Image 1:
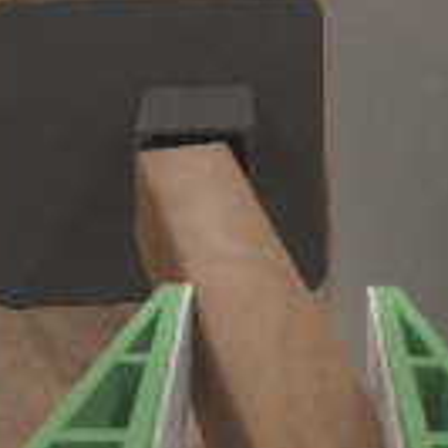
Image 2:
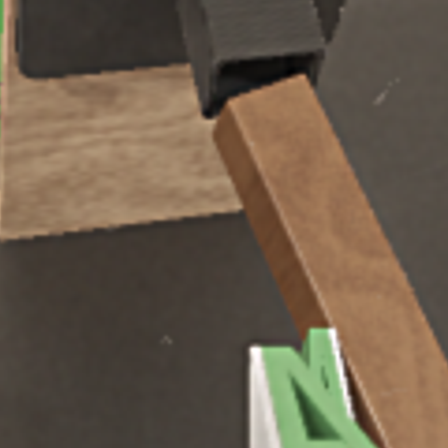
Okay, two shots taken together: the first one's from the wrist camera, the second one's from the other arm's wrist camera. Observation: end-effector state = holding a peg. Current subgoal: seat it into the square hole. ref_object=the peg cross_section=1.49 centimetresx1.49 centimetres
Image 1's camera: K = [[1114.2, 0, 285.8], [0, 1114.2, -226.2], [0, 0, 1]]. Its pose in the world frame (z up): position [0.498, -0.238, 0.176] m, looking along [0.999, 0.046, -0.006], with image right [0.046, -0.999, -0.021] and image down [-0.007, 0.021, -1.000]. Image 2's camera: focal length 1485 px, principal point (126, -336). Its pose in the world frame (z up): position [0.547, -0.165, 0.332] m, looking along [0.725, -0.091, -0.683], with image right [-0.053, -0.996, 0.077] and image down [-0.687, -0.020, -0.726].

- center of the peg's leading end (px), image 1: (182, 190)
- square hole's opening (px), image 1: (196, 186)
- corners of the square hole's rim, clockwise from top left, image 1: (144, 138), (245, 134), (247, 233), (147, 238)
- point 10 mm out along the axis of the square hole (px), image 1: (195, 210)
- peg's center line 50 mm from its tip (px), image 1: (271, 397)
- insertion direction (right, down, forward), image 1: [-0.07, 0.00, 1.00]
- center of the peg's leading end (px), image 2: (257, 104)
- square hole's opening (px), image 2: (263, 84)
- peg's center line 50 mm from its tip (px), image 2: (399, 407)
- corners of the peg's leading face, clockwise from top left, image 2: (226, 100), (306, 72), (286, 109), (209, 136)
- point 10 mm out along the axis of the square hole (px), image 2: (277, 138)
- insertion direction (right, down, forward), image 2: [-0.17, -0.68, 0.71]
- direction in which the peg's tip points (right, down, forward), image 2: [-0.38, -0.75, 0.55]
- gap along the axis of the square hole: 4 mm
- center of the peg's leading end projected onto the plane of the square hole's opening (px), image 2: (251, 83)
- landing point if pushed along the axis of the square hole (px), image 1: (182, 181)
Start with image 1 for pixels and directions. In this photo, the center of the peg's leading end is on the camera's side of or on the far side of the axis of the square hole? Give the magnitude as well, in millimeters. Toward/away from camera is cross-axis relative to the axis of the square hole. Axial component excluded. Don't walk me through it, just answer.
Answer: camera's side, 1 mm
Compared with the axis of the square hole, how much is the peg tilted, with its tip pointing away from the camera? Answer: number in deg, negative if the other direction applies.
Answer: -7
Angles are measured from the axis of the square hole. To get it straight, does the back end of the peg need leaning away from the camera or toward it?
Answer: Toward the camera
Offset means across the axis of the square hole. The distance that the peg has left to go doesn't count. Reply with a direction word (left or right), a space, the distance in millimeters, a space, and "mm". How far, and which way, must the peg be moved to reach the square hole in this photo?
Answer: right 2 mm
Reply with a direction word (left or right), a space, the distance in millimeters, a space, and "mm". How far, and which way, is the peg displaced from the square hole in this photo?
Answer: left 2 mm
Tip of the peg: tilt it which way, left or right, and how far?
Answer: 14° to the right
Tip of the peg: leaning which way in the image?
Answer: Left
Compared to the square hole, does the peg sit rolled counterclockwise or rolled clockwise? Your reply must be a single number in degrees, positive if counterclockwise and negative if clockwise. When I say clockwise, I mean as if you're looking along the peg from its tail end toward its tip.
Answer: -2
